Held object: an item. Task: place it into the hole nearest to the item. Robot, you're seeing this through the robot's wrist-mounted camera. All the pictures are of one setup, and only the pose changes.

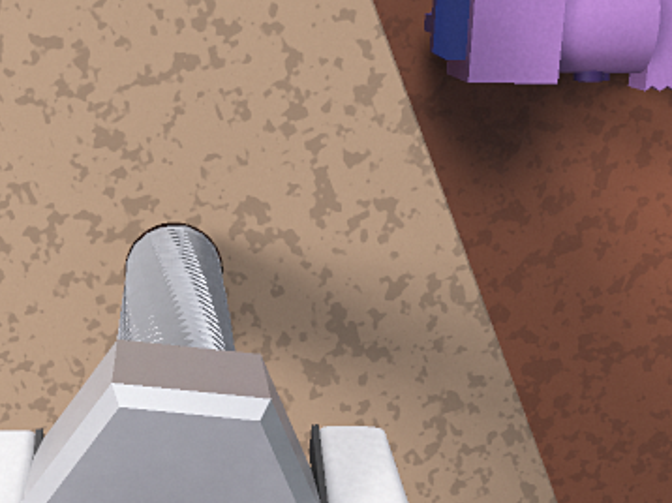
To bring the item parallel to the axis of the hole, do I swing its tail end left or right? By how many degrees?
0°
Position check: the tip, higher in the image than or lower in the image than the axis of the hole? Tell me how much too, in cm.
0.0 cm
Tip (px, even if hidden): [173, 271]
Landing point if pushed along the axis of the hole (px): [173, 271]
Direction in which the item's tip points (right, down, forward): [-0.02, -0.34, 0.94]
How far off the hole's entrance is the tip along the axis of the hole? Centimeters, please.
Unclear from nearly end-on: roughly 0 to 0.8 cm. A look from the side would help.

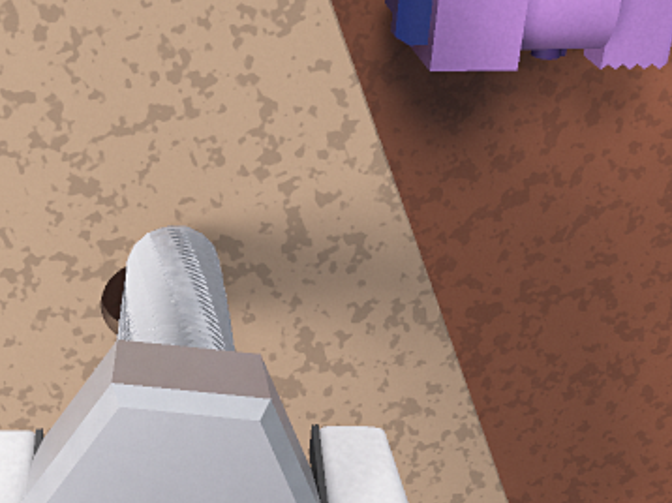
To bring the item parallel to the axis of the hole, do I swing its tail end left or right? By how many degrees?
Right, 3°
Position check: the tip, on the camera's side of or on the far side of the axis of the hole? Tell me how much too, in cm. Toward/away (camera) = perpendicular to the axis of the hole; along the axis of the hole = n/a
Camera's side, 0.6 cm
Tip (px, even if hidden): [173, 271]
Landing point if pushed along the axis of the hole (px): [172, 265]
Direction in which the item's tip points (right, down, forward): [-0.02, -0.34, 0.94]
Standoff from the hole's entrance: 0.2 cm

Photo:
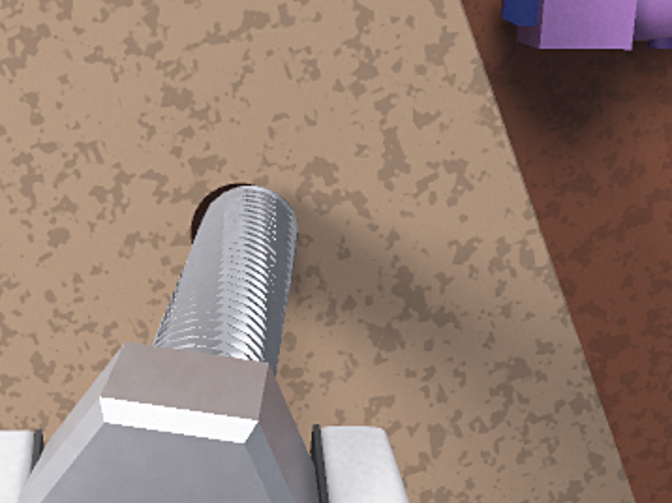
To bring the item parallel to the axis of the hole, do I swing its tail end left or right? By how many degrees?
Right, 6°
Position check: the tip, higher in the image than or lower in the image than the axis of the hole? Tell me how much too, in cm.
Higher, 0.1 cm
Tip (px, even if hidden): [250, 231]
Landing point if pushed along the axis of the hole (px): [250, 228]
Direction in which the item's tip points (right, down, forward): [0.12, -0.41, 0.90]
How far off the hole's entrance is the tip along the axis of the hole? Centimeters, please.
Unclear from nearly end-on: roughly 0 to 1 cm. A look from the side would help.

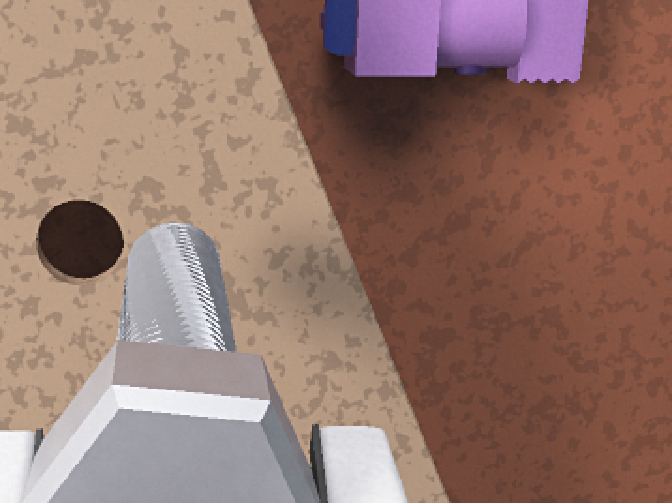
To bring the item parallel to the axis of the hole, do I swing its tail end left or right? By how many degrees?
0°
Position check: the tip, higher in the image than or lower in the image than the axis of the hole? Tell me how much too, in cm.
Higher, 0.2 cm
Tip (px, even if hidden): [174, 268]
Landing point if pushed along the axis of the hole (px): [173, 232]
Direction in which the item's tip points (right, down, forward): [-0.02, -0.35, 0.94]
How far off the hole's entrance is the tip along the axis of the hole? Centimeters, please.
Unclear from nearly end-on: roughly 1.2 to 3.6 cm. A look from the side would help.
